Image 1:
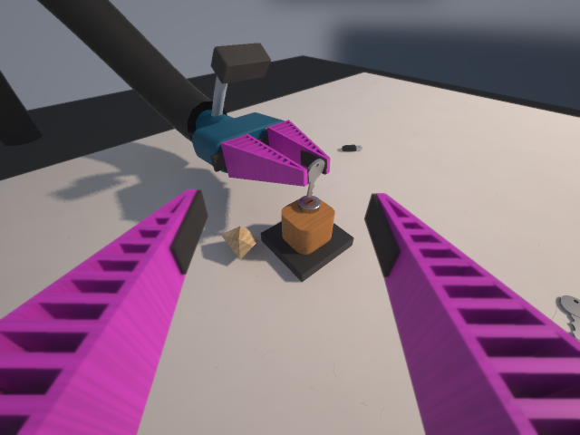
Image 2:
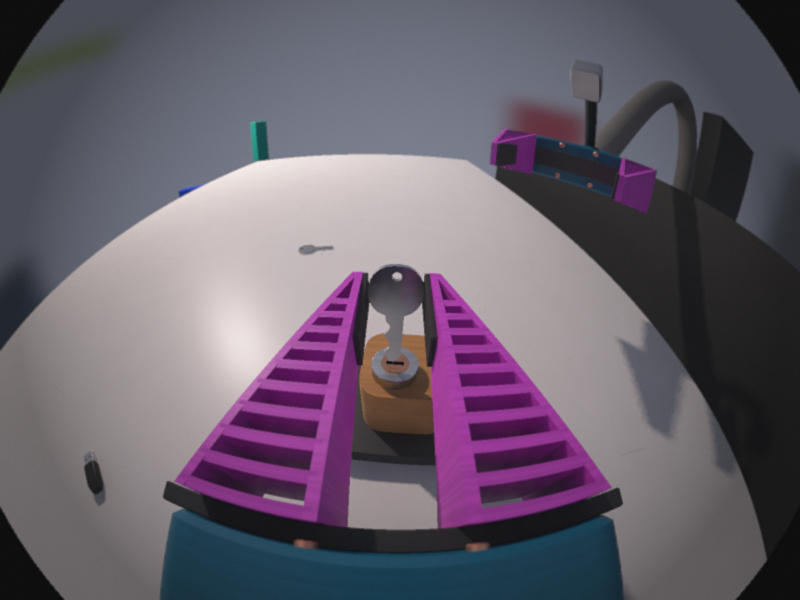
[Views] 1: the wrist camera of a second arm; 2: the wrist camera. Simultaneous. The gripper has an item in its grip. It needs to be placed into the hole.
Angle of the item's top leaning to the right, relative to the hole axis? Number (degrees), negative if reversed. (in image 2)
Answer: 2

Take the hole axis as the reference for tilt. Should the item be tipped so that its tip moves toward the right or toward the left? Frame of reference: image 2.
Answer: Its tip should move toward the right.

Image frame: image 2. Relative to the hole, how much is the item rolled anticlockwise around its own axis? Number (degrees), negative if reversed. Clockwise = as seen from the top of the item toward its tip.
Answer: 4

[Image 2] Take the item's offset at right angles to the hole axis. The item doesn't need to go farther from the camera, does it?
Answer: Yes, it does.

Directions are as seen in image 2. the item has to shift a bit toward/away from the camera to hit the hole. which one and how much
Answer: away, 2.3 mm

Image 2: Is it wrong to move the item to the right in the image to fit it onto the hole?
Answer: No

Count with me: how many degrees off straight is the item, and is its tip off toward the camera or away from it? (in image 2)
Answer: 10 degrees, toward the camera.

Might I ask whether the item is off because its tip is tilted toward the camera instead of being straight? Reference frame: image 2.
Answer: Yes

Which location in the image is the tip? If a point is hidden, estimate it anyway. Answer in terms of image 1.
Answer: (309, 196)

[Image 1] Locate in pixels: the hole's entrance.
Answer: (309, 201)

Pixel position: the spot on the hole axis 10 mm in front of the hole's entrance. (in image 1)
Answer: (309, 194)

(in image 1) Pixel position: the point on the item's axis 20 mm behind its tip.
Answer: (312, 183)

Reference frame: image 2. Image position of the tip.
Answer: (391, 360)

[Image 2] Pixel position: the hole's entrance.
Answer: (395, 363)

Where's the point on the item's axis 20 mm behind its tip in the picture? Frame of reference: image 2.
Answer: (393, 326)

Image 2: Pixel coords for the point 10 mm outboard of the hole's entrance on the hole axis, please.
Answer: (395, 349)

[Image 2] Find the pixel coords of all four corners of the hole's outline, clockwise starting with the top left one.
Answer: (386, 360), (404, 361), (404, 365), (385, 364)

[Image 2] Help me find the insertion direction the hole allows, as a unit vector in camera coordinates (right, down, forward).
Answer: [-0.04, 0.80, 0.59]

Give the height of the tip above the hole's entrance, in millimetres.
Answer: 4.9 mm

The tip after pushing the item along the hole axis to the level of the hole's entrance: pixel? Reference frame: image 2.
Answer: (391, 366)

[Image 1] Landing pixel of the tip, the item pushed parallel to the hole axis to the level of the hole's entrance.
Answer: (309, 200)

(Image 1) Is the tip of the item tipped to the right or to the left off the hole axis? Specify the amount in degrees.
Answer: Left, 6°

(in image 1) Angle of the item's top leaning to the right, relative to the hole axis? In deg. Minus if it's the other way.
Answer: 6
